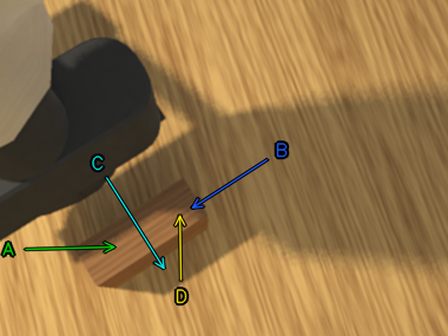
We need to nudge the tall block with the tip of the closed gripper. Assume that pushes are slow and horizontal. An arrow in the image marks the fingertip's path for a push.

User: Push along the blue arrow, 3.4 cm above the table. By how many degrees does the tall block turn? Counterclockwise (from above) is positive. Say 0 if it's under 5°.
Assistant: 0
